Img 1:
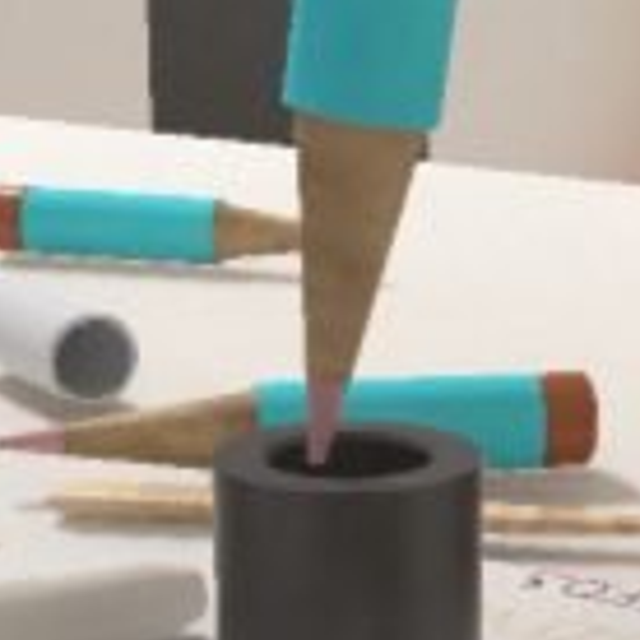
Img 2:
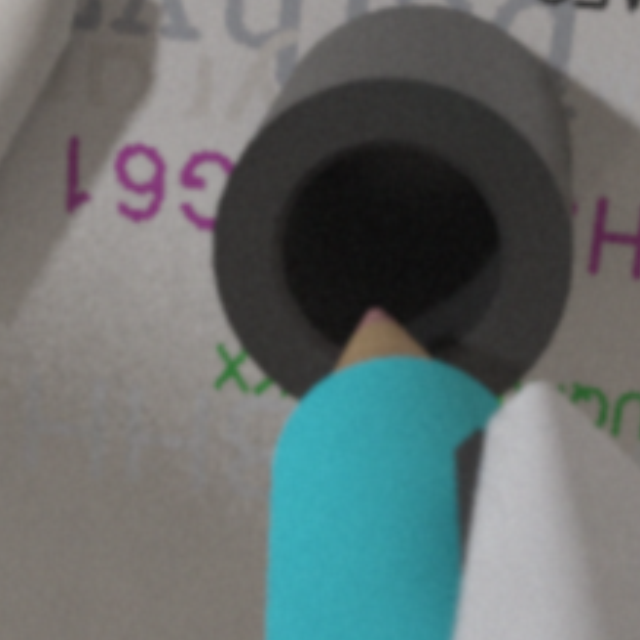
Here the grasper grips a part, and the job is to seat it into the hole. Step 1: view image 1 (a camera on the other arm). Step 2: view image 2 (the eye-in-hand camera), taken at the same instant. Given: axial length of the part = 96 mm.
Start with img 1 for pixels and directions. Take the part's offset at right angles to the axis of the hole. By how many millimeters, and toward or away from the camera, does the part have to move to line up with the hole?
3.9 mm away from the camera.
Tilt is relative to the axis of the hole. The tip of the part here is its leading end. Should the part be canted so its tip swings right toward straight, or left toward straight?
Right
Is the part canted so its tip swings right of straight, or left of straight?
Left
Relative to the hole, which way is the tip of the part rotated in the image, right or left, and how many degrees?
Left, 8 degrees
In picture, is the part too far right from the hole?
No
